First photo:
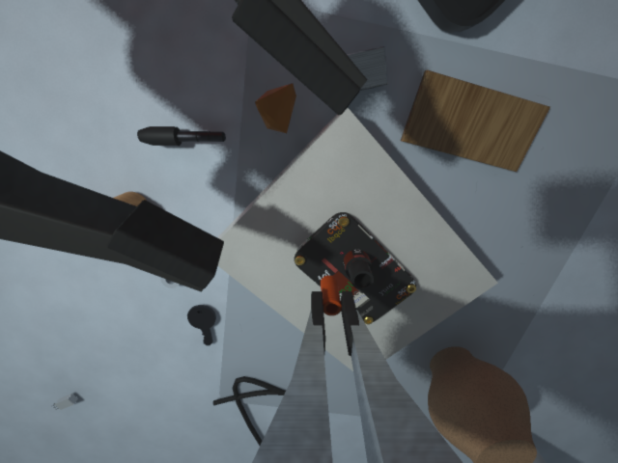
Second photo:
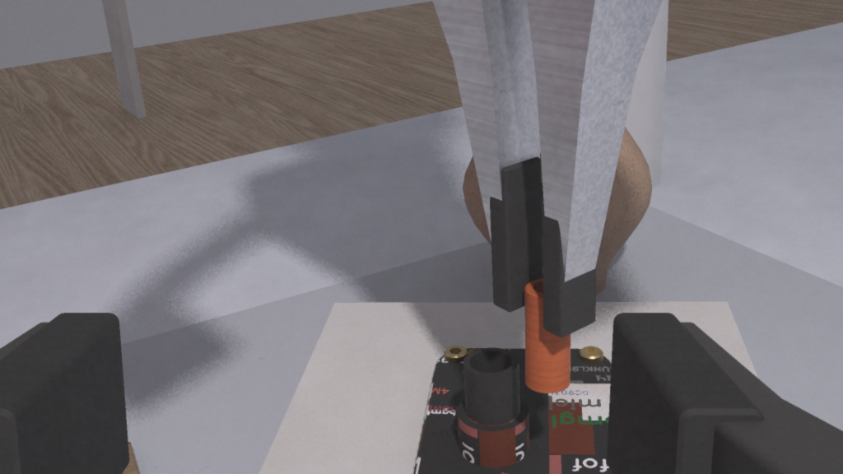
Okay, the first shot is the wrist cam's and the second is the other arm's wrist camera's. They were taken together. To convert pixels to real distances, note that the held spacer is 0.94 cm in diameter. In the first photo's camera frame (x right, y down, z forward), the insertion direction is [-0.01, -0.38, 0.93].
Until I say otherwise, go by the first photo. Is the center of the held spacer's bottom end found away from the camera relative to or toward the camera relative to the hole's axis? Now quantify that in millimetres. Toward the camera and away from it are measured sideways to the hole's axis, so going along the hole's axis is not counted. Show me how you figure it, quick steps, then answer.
The first photo: leading end at [328, 282], hole at [362, 280]
The second photo: leading end at [547, 381], hole at [490, 361]
Let g be the gap along the axis, d the offset away from the first photo's camera, and s the offset to the right in the first photo
s ≈ -18.7 mm
In the first photo it looks -4.4 mm out along the axis: 0.56 g + 0.82 d + 0.08 s = -4.4
In the second photo it looks -4.6 mm out along the axis: 0.86 g + 0.42 d + 0.29 s = -4.6
Solving: g = 4.0 mm, d = -6.3 mm
=> Toward, 6.3 mm
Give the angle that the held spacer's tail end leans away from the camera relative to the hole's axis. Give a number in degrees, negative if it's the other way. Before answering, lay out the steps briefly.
If it were straight, the held spacer would be seen about 33° from end-on
It's seen about 35° from end-on
Its tail end leans 35 - 33 = 2° away from the camera, so its leading end points toward the camera
=> 2
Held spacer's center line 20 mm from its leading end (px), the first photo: [331, 306]
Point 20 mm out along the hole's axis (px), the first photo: [369, 302]
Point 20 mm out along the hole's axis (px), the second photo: [487, 283]
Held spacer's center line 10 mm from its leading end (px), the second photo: [547, 339]
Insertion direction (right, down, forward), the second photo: [0.06, 0.92, 0.39]
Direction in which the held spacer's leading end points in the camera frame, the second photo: [0.04, 0.93, 0.37]
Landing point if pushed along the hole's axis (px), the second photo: [547, 398]
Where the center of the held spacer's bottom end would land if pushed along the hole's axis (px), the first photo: [328, 278]
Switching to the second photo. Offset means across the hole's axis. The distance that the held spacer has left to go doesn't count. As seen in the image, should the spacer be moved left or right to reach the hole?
Left
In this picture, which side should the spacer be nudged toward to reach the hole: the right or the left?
It should be nudged toward the left.
